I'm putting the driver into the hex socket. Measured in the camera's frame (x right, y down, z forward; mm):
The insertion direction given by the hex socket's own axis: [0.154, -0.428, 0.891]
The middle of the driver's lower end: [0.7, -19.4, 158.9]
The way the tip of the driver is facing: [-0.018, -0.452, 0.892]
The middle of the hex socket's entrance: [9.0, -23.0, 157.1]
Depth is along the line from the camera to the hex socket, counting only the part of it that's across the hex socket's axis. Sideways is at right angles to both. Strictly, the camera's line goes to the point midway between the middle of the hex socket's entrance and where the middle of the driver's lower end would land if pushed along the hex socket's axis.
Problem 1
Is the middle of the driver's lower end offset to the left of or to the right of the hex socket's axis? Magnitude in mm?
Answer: Left, 6 mm
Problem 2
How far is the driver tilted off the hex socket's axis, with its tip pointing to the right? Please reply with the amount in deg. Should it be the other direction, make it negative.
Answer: -10
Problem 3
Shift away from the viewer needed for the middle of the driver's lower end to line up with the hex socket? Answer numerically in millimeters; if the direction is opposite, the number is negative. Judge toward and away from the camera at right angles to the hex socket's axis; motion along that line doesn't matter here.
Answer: -7
